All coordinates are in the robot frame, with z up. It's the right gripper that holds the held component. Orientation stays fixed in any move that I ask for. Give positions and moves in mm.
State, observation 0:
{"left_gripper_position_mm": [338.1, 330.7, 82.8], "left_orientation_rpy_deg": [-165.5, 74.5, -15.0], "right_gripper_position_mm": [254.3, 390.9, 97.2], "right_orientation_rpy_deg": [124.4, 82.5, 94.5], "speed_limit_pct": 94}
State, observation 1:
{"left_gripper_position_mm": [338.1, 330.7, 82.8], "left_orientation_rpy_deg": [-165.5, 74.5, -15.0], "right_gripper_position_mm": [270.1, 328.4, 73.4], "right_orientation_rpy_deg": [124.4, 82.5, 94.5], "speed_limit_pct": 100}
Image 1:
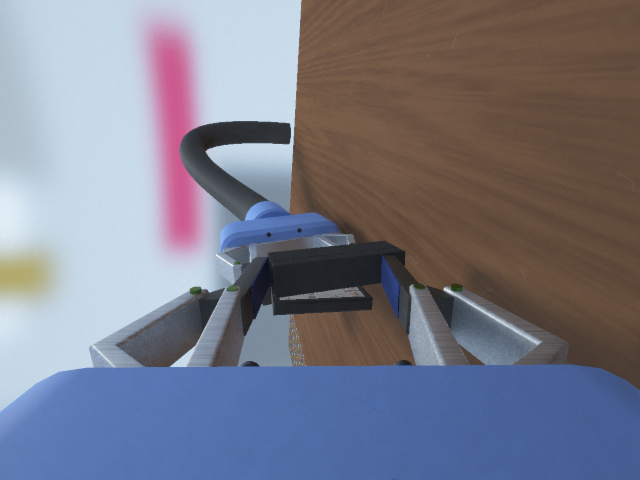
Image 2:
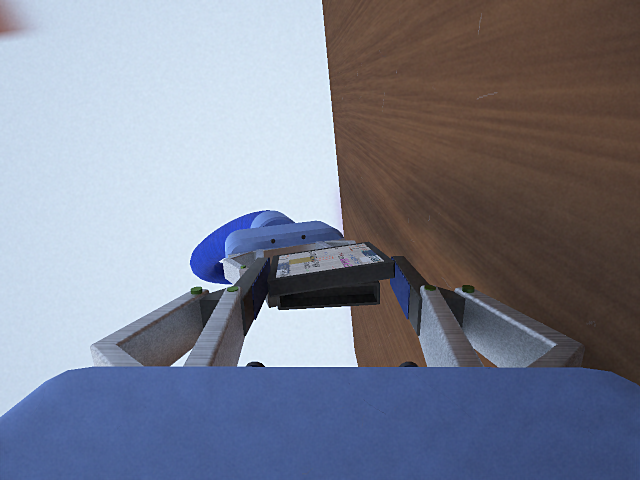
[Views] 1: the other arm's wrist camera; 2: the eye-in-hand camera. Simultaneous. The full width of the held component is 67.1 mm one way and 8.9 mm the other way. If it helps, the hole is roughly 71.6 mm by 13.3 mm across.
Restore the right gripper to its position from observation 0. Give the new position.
[254.3, 390.9, 97.2]
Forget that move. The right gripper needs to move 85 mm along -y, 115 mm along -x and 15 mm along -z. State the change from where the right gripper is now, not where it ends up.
[-115.0, -85.0, -15.0]
